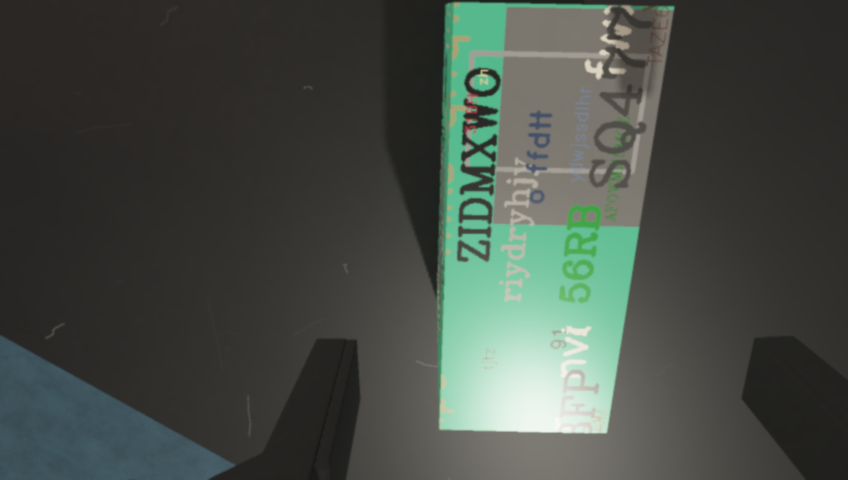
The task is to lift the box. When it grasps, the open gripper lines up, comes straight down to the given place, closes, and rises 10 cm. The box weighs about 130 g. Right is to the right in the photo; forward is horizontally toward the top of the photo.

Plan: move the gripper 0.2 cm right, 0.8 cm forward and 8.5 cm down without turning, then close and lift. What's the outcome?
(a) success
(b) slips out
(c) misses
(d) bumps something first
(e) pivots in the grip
a

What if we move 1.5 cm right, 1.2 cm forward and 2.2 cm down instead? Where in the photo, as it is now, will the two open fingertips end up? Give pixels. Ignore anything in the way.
(439, 258) and (777, 256)

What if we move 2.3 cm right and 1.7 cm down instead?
(477, 324) and (817, 322)

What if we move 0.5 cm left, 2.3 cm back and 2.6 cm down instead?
(353, 390) and (650, 389)

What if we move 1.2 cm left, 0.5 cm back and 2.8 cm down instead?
(322, 317) and (628, 315)
